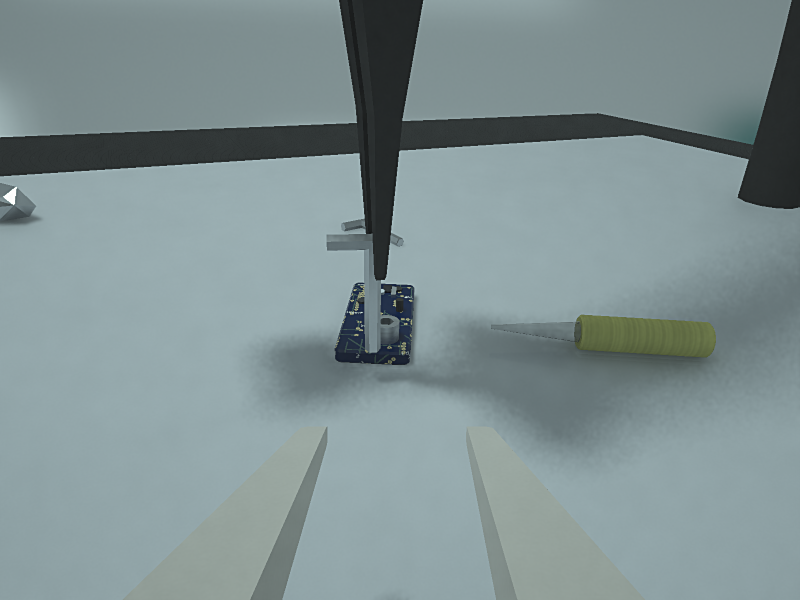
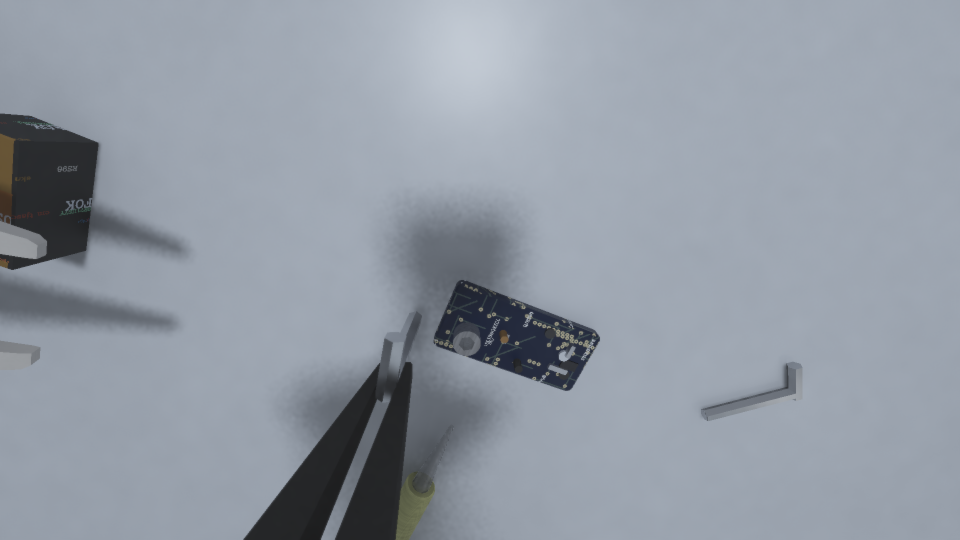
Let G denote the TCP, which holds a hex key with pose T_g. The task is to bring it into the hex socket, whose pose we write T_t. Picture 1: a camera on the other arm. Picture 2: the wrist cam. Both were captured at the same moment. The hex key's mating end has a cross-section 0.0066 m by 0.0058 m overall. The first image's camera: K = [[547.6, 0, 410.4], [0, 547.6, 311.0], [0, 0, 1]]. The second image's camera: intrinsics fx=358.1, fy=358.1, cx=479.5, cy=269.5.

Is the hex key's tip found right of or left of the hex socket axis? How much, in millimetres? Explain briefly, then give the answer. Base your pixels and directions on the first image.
Tip at [372, 349], hex socket at [386, 321]
Gap along the axis ≈ 0.3 mm
Pushed straight in, it lands at [372, 349]
Its miss has a component of 13.1 px left
Scale that way ≈ 2.23 px/mm
Offset = 13.1 / 2.23 = 5.9 mm
Final answer: Left, 5.9 mm
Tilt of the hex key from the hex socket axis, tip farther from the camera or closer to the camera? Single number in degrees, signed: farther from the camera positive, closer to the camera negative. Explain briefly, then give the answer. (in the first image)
Tip at [372, 349]
50 mm back along its center line: [372, 240]
If it were straight, that would be at [372, 238]
The difference has a component of 2.1 px closer to the camera
At about 0.91 px/mm, that's 2.1 / 0.91 = 2.3 mm
Its tail end leans asin(2.3 / 50) = 3° that way, so its tip points farther from the camera
Final answer: 3
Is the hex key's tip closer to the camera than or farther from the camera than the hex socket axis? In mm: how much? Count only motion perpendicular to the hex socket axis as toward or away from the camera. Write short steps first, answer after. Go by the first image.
The first image: tip at [372, 349], hex socket at [386, 321]
The second image: tip at [415, 317], hex socket at [466, 343]
Let g be the gap along the axis, d the offset away from the first image's camera, and s the offset to the right in the first image
s ≈ -5.9 mm
In the first image it looks -12.1 mm out along the axis: 0.88 g + 0.48 d + 0.01 s = -12.1
In the second image it looks -22.5 mm across the axis (right is positive): 0.95 d - 0.31 s = -22.5
Solving: g = 0.3 mm, d = -25.6 mm
Final answer: Closer, 25.6 mm
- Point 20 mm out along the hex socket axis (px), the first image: [386, 282]
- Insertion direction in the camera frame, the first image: [-0.03, 0.89, 0.46]
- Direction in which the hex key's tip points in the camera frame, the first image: [-0.03, 0.86, 0.50]
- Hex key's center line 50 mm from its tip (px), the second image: [386, 387]
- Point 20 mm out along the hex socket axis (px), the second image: [467, 369]
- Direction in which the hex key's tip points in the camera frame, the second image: [0.00, -0.30, 0.95]
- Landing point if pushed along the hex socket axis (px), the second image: [415, 317]
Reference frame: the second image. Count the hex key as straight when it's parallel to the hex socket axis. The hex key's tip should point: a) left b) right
a
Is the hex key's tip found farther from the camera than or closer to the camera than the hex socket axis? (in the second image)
Closer
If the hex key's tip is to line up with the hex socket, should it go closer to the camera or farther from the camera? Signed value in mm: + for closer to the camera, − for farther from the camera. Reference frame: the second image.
-10.2
